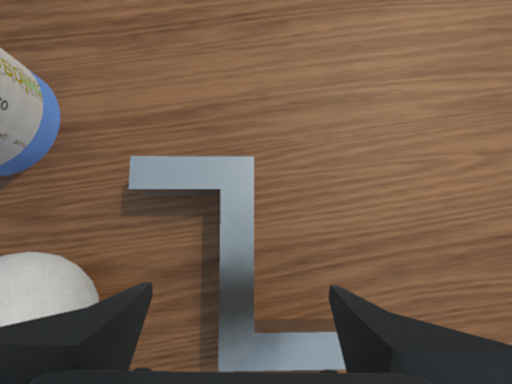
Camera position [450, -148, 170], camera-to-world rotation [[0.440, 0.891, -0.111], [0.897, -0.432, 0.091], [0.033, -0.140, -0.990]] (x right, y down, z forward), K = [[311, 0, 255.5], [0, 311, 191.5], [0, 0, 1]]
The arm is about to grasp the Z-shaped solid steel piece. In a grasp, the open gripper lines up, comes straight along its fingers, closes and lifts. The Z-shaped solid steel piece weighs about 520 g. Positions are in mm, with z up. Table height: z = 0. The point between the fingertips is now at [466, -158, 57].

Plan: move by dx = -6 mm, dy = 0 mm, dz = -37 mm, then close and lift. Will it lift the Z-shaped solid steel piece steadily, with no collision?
Yes

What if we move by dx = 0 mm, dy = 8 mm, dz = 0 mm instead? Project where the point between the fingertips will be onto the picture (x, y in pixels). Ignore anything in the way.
[262, 279]

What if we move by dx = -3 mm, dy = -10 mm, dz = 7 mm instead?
[208, 298]

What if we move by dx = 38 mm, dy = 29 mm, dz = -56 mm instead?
[325, 313]

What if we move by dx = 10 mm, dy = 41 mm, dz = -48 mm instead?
[323, 255]

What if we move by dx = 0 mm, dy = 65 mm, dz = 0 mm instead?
[399, 209]

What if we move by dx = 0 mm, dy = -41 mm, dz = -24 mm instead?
[152, 325]
